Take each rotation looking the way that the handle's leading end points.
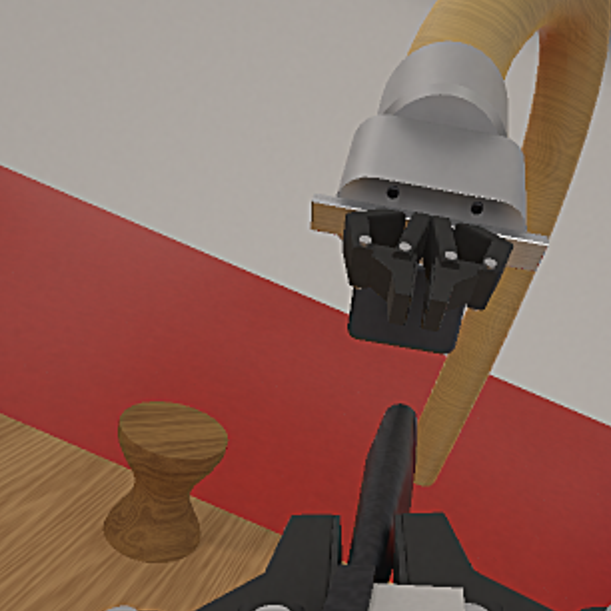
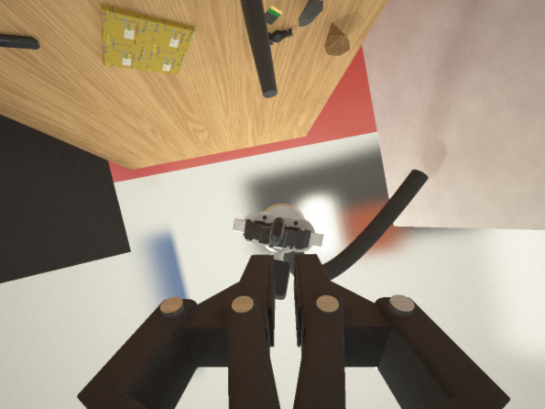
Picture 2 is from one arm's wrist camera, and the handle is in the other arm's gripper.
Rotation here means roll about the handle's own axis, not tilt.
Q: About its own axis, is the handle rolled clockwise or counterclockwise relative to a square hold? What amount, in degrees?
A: 0°

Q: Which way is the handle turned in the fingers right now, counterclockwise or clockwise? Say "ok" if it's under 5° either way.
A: ok

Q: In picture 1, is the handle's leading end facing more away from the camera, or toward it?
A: Away
